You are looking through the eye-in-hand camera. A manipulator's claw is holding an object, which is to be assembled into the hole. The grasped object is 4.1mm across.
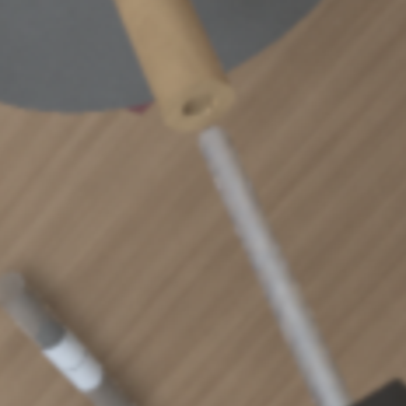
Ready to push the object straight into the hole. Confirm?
Yes. It's lined up and straight, so push it straight in.
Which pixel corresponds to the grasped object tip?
(211, 134)
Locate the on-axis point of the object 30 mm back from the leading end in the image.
(301, 332)
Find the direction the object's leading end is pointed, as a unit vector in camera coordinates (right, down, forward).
[-0.42, -0.80, 0.43]
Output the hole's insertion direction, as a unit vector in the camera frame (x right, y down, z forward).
[-0.42, -0.80, 0.42]
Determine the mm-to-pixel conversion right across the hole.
7.6
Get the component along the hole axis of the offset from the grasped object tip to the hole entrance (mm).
5.0 mm
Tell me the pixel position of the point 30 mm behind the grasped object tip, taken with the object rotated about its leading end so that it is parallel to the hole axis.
(301, 332)
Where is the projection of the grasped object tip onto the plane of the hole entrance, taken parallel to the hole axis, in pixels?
(198, 106)
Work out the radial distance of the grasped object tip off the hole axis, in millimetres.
0.1 mm
